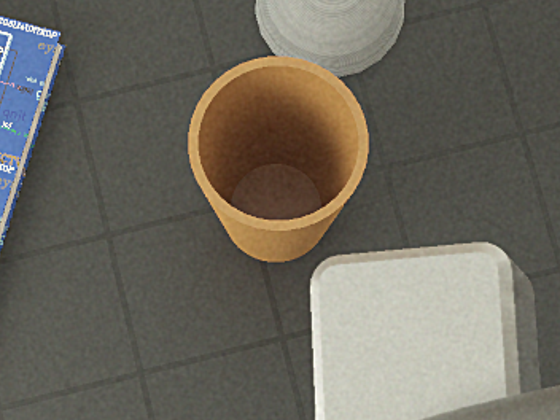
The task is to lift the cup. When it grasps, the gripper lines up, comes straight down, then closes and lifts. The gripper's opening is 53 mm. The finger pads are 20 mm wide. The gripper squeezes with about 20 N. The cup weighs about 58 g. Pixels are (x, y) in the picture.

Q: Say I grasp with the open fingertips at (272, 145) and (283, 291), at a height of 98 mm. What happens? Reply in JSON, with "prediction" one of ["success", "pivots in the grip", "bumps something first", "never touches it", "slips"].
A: {"prediction": "success"}
